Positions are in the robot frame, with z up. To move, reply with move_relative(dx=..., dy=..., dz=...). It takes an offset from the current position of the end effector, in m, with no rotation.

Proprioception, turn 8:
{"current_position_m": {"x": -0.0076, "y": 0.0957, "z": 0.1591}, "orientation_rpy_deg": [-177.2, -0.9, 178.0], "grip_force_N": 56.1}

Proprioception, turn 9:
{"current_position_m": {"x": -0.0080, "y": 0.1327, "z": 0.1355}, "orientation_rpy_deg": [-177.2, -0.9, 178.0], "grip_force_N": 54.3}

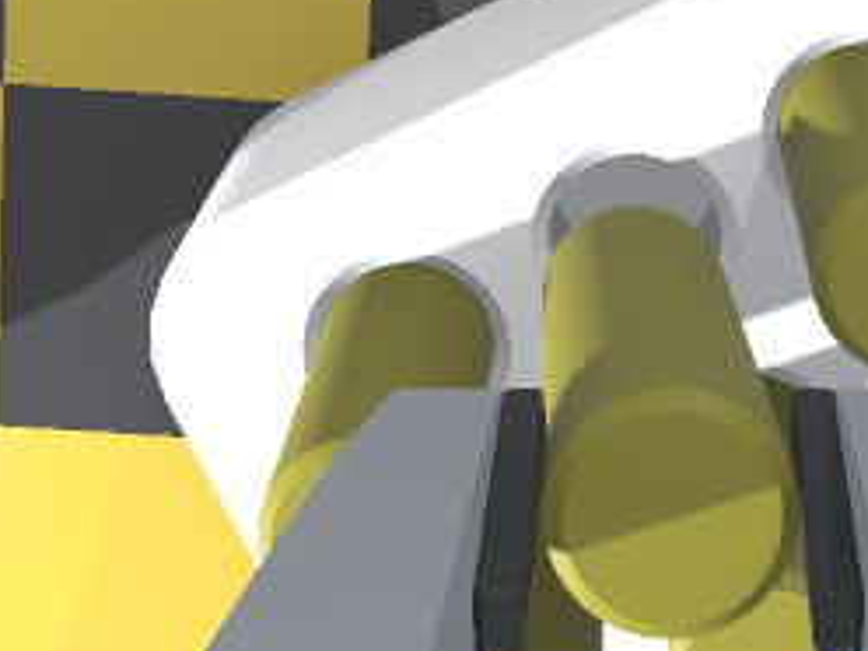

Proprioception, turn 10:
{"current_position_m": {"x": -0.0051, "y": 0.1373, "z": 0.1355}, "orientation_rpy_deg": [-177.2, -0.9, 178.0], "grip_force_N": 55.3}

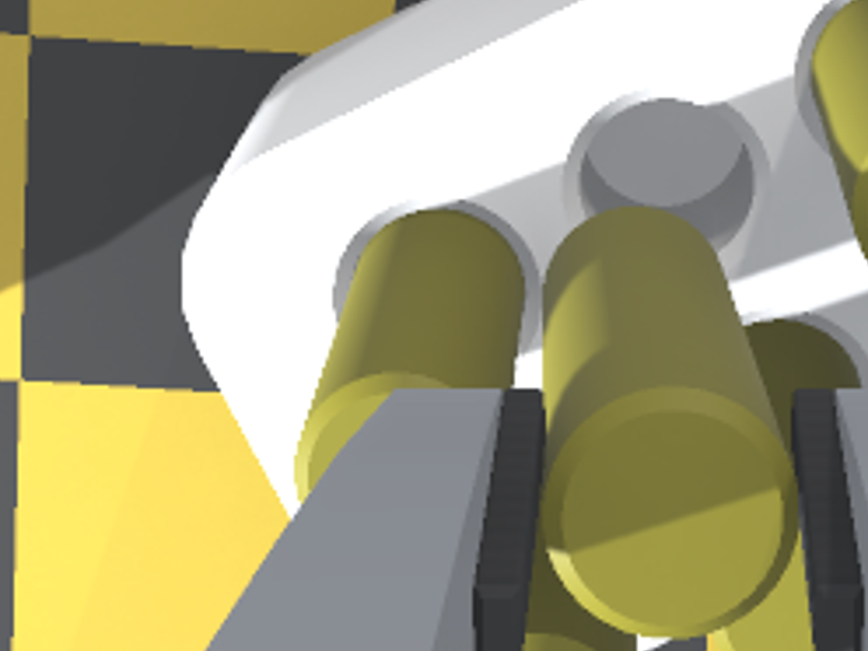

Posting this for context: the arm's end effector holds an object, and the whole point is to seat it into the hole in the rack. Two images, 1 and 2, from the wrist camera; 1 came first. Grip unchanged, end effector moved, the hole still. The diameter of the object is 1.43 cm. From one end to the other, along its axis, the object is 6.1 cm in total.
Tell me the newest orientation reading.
[-177.2, -0.9, 178.0]

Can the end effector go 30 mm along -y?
move_relative(dx=0.0000, dy=-0.0300, dz=0.0000)

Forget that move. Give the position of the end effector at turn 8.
{"x": -0.0076, "y": 0.0957, "z": 0.1591}
